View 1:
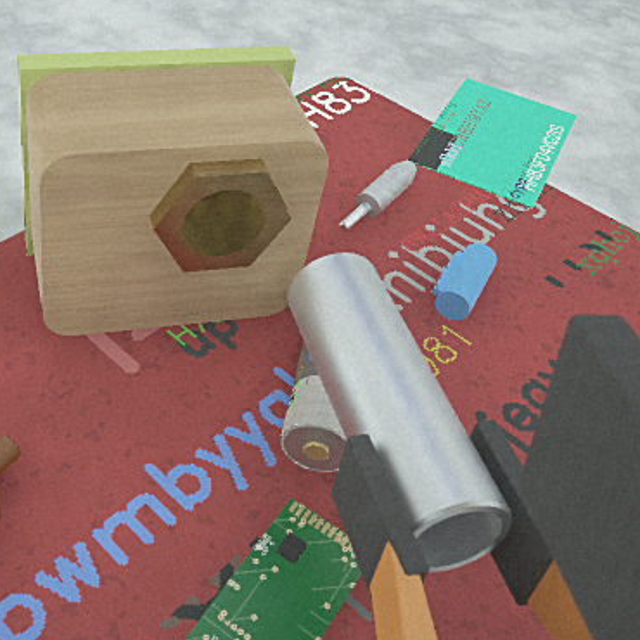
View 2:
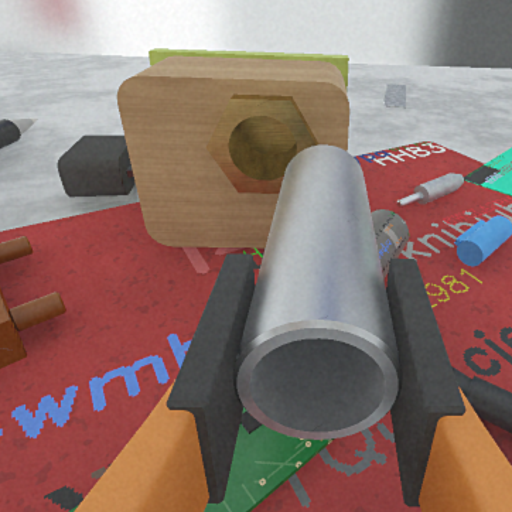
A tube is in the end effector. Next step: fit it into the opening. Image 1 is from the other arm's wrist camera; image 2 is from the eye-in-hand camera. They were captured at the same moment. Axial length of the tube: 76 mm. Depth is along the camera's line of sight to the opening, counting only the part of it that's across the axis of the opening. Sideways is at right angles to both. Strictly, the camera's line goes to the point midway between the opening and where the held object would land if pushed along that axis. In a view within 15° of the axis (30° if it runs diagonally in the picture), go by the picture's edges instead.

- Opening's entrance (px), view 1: (223, 224)
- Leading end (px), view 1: (332, 288)
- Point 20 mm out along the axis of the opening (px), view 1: (242, 271)
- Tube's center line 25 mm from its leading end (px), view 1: (365, 355)
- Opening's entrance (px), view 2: (263, 149)
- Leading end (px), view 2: (324, 184)
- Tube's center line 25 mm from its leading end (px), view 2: (322, 222)
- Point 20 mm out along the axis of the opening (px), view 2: (256, 171)
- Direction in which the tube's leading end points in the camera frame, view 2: [0.00, -0.48, 0.88]
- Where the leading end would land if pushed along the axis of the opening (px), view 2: (323, 148)
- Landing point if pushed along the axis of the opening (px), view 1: (296, 216)
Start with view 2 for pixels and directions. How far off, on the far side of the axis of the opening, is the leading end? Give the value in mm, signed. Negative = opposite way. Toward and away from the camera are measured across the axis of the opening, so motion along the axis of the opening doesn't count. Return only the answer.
-4.2
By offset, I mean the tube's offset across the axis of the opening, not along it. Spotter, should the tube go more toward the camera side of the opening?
No
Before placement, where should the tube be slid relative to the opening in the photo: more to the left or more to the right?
It should be slid more to the left.
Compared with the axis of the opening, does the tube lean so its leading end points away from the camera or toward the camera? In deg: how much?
Away, 2 degrees
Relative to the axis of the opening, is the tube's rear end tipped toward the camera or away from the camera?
Toward
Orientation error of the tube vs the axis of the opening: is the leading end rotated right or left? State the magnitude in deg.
Right, 2 degrees
